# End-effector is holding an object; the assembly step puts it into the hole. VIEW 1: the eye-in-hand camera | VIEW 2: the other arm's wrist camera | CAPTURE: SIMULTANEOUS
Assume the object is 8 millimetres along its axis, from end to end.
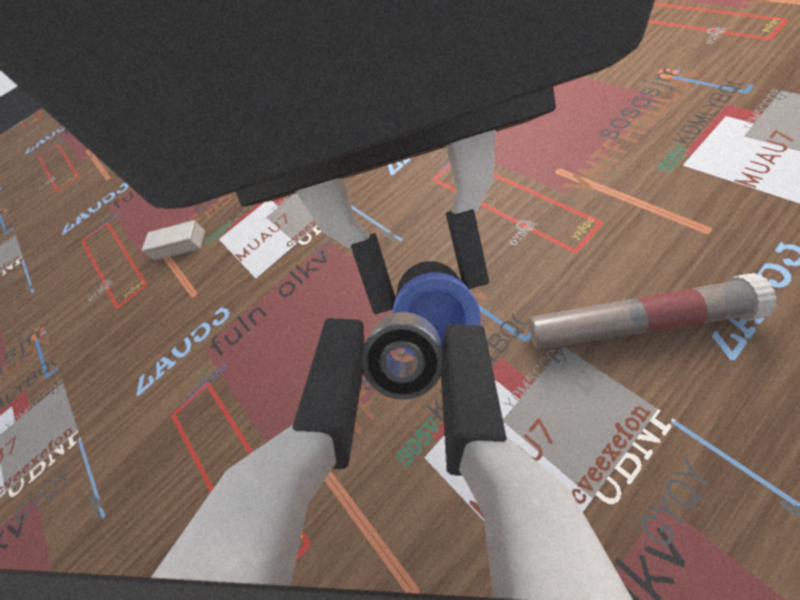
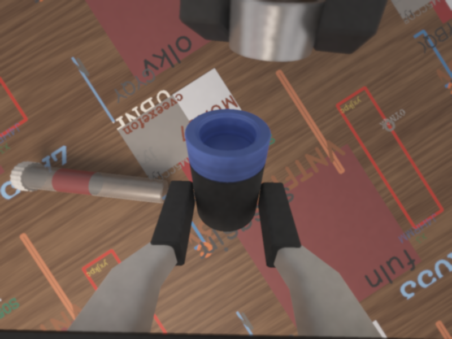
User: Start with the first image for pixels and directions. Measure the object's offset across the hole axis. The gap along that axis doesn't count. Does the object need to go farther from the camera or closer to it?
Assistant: Farther from the camera, by 0.9 mm.
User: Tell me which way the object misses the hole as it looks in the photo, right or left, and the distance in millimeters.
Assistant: Left, 8.3 millimeters
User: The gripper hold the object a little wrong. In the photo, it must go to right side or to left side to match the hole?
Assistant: Right side
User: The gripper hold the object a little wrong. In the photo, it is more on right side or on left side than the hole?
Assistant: Left side
